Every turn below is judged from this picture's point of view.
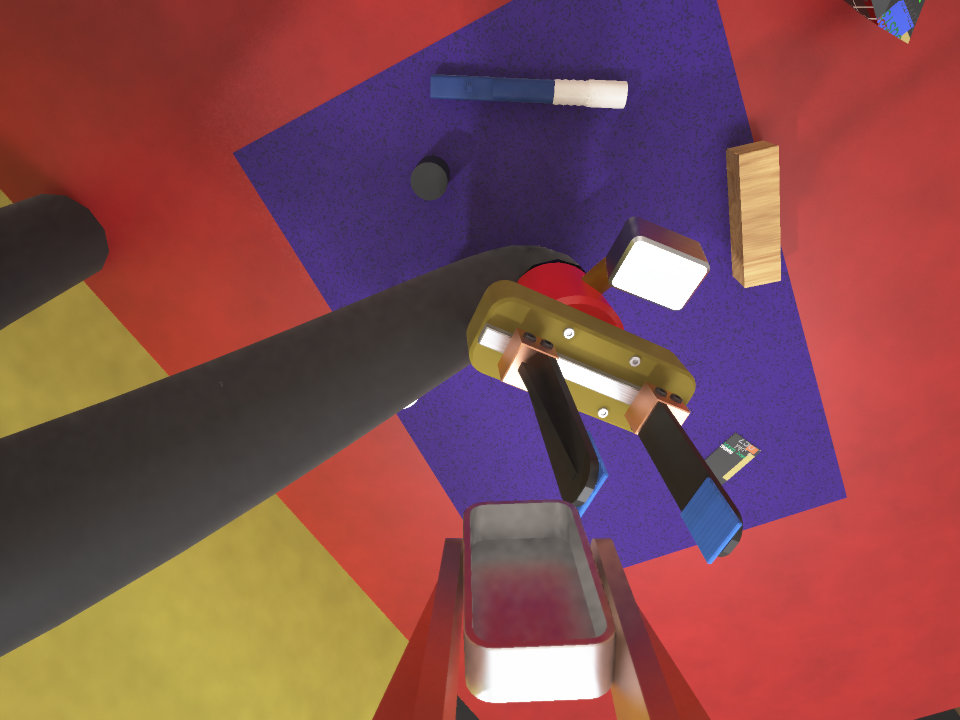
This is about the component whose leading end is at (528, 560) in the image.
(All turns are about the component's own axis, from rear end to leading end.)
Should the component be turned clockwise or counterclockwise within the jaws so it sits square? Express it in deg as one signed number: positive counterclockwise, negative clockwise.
-3

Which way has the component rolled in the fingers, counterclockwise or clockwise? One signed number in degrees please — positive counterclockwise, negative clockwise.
3
